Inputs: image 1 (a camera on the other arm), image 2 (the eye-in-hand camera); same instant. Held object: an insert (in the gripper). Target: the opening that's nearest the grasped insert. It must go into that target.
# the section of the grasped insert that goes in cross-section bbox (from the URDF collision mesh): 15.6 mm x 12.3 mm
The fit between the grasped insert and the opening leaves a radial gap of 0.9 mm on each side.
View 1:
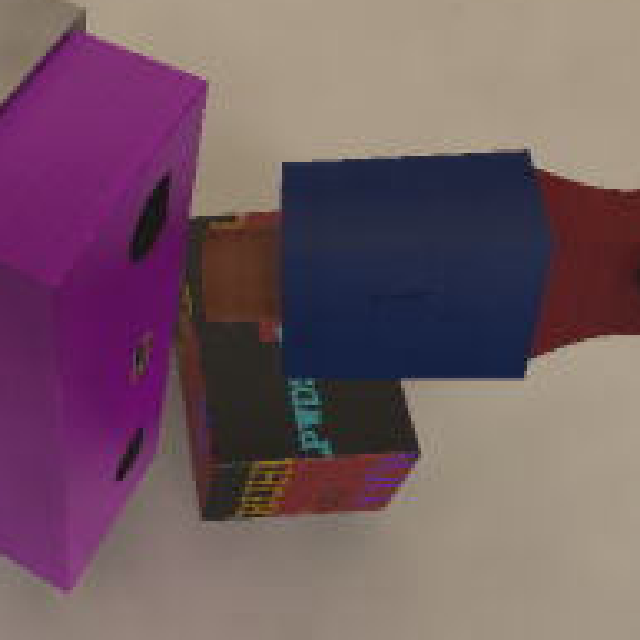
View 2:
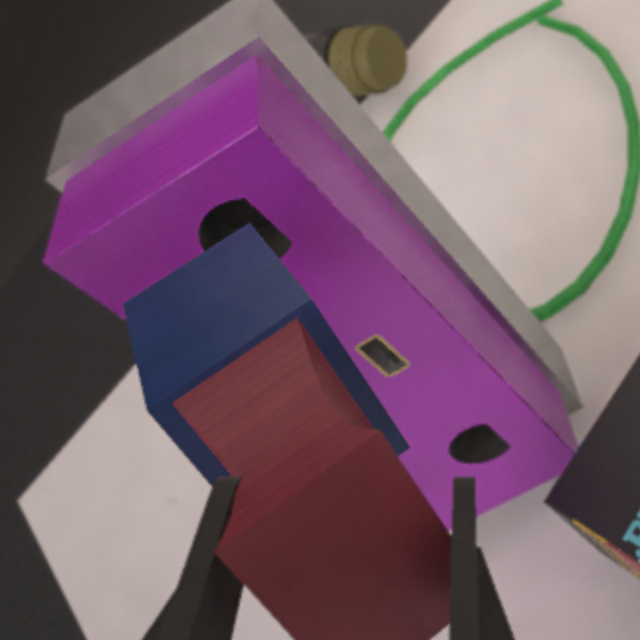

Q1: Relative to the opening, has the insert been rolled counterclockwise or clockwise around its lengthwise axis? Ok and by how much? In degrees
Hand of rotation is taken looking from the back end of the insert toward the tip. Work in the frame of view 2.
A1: 10° clockwise
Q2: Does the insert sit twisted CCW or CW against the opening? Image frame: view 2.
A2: It sits twisted 10° CW.
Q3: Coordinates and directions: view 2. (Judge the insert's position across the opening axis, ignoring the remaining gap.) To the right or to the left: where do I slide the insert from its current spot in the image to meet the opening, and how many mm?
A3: To the right, 4 mm
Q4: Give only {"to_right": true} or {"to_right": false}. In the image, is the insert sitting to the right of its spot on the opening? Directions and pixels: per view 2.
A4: {"to_right": false}
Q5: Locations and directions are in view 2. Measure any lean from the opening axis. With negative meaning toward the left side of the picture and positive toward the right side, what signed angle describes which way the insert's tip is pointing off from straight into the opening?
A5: -11°
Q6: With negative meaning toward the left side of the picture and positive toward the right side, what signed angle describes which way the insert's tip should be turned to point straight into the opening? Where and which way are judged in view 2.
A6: +11°
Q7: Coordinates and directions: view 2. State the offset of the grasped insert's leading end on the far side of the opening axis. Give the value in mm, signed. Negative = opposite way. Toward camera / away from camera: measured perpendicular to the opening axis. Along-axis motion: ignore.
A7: 4
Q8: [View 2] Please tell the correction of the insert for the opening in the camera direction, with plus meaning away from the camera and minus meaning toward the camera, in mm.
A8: -4 mm
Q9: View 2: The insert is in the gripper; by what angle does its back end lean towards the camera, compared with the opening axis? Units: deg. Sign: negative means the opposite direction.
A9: 24
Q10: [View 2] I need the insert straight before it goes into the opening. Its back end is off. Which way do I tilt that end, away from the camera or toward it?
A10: Away from the camera.
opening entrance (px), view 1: (154, 217)
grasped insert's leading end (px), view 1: (206, 274)
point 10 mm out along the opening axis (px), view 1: (205, 240)
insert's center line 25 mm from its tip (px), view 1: (363, 270)
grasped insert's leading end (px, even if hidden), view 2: (221, 301)
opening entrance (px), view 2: (246, 235)
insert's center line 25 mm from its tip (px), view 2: (250, 356)
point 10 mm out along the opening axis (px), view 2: (246, 270)
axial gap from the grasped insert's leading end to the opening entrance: 13 mm
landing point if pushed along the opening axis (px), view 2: (222, 251)
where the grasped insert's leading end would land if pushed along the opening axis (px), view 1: (137, 243)
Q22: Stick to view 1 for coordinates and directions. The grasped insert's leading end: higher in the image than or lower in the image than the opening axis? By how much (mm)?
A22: 5 mm lower
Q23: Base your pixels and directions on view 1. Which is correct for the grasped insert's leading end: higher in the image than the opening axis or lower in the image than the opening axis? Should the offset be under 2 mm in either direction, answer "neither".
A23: lower
